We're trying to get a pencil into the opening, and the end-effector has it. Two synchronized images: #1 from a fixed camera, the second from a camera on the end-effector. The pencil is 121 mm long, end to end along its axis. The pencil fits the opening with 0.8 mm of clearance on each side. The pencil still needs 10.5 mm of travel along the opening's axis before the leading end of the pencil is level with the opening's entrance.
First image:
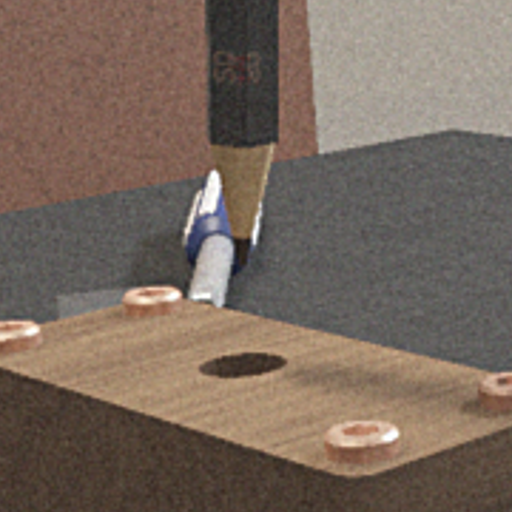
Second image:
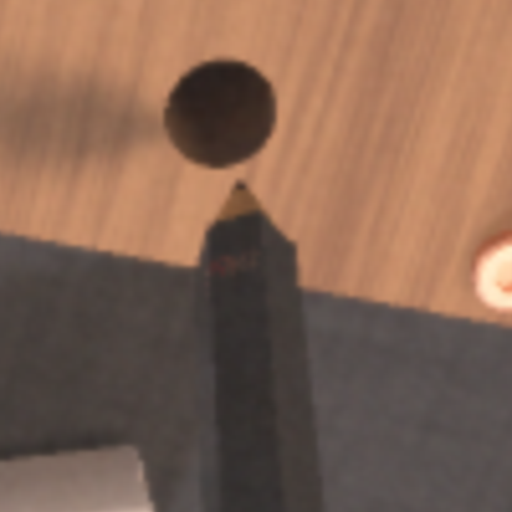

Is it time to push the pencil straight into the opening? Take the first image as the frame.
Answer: No. Tilt the pencil's back end 4.5° left and 5.7° away from the camera, pivoting on its leading end. Move the pencil 0.9 mm left and 1.2 mm towards the camera. Then push it straight in.

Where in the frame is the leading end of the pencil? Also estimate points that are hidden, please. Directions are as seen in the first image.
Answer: (242, 265)

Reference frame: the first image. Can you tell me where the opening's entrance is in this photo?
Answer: (242, 365)

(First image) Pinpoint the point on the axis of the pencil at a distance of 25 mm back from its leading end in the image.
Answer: (241, 29)

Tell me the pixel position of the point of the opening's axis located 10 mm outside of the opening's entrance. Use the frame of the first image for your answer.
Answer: (234, 273)

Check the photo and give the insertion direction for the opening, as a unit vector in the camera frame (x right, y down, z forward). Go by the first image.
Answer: [0.06, 0.96, 0.26]

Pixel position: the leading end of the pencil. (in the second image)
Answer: (240, 185)

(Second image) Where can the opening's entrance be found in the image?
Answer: (221, 114)

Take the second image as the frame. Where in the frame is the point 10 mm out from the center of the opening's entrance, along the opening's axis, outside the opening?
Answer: (239, 164)

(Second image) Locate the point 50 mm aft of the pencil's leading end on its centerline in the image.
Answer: (261, 499)

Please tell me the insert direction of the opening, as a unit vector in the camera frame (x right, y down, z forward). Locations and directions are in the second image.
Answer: [-0.12, -0.62, 0.77]

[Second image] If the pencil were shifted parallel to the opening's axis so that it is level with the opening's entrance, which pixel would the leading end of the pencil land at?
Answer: (220, 131)

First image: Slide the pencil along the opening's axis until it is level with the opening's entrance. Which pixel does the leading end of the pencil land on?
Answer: (251, 361)

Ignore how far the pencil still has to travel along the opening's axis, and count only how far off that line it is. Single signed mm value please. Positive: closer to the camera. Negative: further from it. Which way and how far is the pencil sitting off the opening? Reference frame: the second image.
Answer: -1.4

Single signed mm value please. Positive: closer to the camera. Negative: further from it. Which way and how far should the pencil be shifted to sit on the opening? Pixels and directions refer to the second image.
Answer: 1.4
